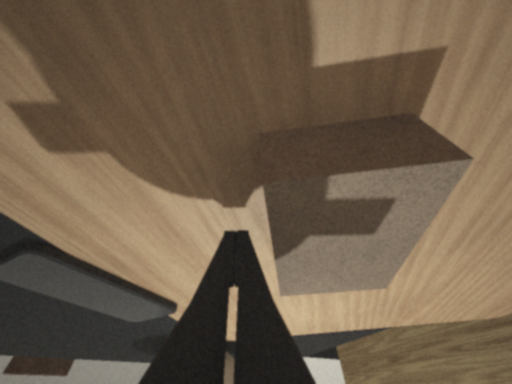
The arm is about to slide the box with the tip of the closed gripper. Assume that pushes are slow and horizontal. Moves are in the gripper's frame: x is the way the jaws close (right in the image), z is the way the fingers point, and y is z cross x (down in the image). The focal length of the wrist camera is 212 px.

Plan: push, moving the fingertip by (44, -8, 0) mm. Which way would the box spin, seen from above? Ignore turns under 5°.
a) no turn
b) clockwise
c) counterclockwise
a

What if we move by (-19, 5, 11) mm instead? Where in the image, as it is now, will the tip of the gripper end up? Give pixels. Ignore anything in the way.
(207, 223)

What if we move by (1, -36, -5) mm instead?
(233, 195)

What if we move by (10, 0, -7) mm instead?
(255, 243)

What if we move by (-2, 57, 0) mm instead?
(239, 277)

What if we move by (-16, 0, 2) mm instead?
(207, 231)

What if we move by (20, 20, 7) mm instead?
(269, 241)
